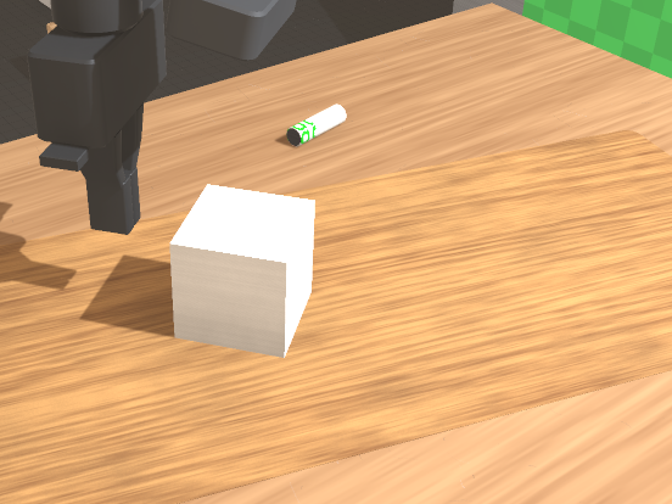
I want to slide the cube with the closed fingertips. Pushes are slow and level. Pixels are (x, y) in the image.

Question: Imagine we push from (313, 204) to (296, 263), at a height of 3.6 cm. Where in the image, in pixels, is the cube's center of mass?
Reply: (244, 268)

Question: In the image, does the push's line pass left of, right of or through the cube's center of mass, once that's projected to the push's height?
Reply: Right of it

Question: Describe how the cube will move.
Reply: It slides, and turns clockwise by about 35° (seen from above).
